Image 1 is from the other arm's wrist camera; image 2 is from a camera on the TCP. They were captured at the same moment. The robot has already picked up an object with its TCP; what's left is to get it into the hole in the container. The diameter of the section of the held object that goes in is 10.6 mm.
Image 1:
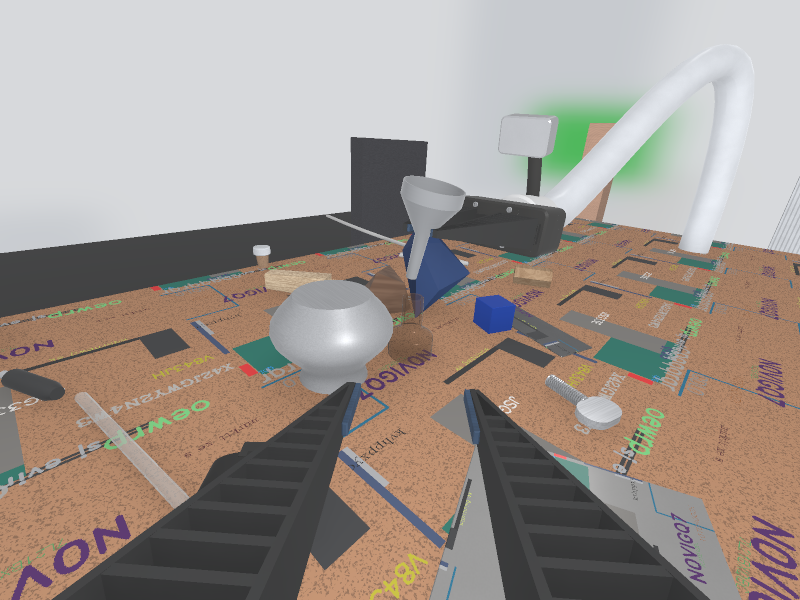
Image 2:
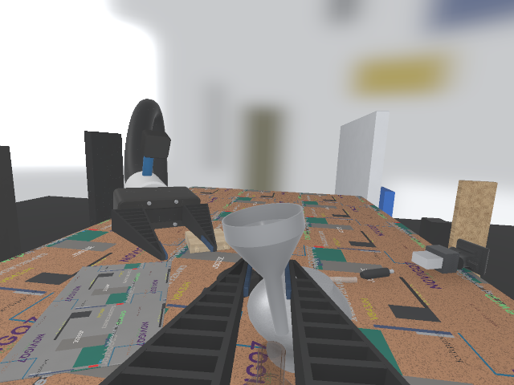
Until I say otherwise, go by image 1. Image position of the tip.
(411, 277)

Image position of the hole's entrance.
(413, 296)

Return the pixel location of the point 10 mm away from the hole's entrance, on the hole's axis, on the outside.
(414, 285)

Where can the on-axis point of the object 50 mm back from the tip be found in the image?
(427, 215)

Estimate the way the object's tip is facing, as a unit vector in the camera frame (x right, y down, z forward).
[-0.22, 0.85, 0.48]

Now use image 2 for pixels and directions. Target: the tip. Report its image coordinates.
(281, 331)

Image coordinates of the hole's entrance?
(271, 350)

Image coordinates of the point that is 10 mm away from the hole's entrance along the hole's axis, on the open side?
(272, 335)

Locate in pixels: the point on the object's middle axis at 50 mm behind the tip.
(268, 251)

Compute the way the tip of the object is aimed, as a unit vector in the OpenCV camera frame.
[0.16, 0.97, 0.17]

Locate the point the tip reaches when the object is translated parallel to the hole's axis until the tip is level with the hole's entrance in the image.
(280, 353)

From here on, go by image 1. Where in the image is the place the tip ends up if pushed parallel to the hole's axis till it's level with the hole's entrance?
(410, 294)

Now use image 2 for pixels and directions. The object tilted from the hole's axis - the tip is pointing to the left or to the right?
Right

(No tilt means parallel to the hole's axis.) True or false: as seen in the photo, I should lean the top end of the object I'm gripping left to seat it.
False
